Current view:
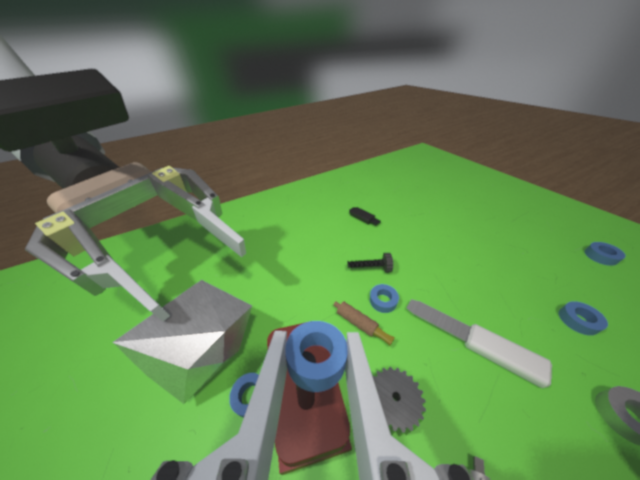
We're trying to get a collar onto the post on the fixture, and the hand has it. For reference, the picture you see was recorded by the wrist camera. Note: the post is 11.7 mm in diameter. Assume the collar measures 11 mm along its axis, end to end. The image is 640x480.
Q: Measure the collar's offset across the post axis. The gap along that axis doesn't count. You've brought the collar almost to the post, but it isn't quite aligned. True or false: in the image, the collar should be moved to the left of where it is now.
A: True
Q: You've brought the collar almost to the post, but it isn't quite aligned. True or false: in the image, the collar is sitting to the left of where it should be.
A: False
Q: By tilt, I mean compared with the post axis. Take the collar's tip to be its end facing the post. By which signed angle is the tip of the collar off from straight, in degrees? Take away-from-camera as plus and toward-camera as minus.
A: -8.4°
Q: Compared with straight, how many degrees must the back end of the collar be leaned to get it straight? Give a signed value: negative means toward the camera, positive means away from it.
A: -8.4°
